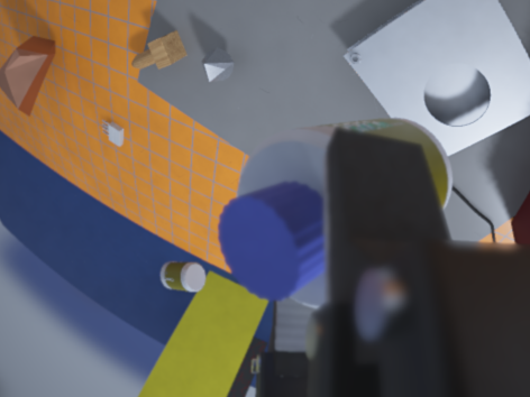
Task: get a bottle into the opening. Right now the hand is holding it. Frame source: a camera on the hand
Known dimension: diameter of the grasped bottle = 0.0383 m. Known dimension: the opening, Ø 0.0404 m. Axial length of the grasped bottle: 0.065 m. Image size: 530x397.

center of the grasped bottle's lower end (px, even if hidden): [396, 175]
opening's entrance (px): [457, 96]
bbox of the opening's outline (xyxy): [423, 63, 490, 126]
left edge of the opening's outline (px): [423, 98]
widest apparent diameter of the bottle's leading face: 104 px
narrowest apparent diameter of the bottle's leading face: 94 px
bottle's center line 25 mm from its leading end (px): [362, 194]
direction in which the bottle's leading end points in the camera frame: [0.56, -0.16, 0.81]
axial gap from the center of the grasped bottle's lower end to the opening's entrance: 94.7 mm
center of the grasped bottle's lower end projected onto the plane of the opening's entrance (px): [407, 75]

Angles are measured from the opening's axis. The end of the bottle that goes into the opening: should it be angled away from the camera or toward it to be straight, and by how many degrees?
Toward the camera, 26°

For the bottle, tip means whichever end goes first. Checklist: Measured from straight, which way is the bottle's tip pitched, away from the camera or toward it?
The tip is pitched 26° away from the camera.

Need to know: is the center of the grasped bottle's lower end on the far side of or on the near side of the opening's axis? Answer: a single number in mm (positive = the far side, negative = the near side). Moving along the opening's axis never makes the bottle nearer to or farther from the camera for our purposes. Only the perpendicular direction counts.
-15.3

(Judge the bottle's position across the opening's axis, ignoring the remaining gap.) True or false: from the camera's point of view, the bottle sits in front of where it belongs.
True

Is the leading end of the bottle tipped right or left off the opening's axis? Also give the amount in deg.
14° right

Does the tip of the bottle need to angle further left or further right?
Further left
